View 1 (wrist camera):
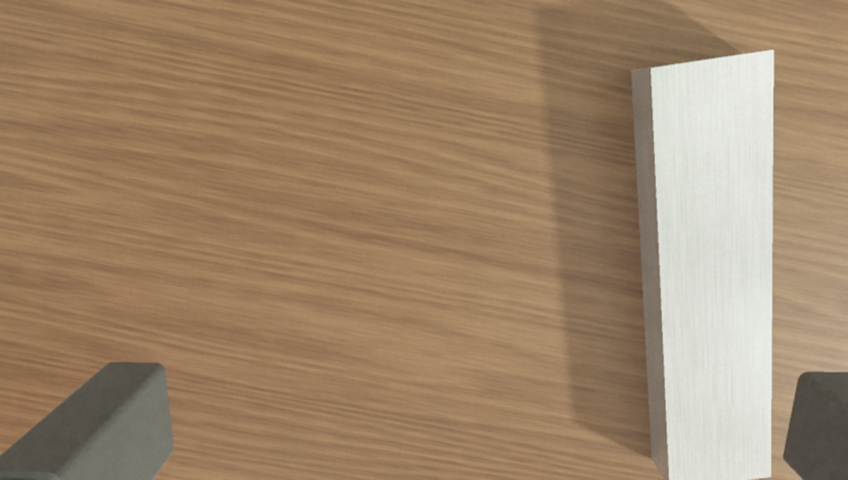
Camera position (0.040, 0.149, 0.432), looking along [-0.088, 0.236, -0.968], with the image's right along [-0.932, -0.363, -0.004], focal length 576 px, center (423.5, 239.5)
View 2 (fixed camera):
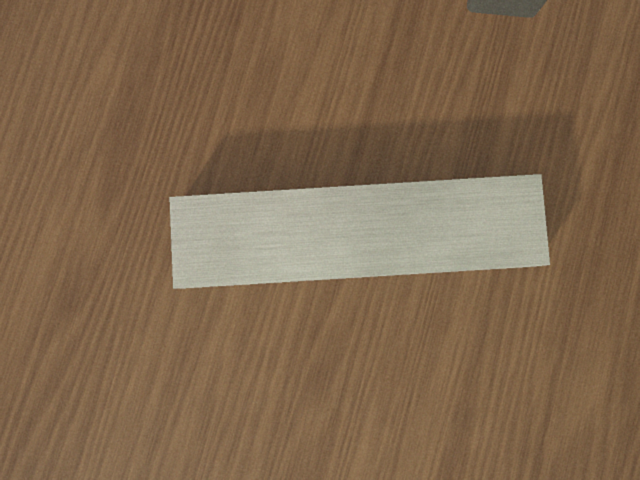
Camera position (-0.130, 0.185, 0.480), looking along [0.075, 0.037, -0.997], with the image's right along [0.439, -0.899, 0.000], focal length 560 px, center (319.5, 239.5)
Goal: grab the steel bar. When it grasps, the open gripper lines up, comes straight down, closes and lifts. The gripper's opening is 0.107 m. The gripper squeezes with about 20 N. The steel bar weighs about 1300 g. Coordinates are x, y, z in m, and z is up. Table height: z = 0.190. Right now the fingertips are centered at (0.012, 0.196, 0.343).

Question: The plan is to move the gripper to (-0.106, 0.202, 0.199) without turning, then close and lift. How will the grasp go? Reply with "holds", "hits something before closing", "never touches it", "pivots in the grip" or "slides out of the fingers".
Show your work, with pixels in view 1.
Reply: Open fingertips: (572, 331) and (818, 334)
Their height above the table: 0.009 m
Way in: clear.
The fingers overlap it by 0.013 m from their tips.
Width at the pads: 0.046 m
Once gripped, the pads press on it about 5° from head-on.
Weight: about 1300 g
Center of mass: (704, 283), 0.024 m horizontally from the middle of where it's gripped
That's more twist than the pads can resist.
Answer: pivots in the grip
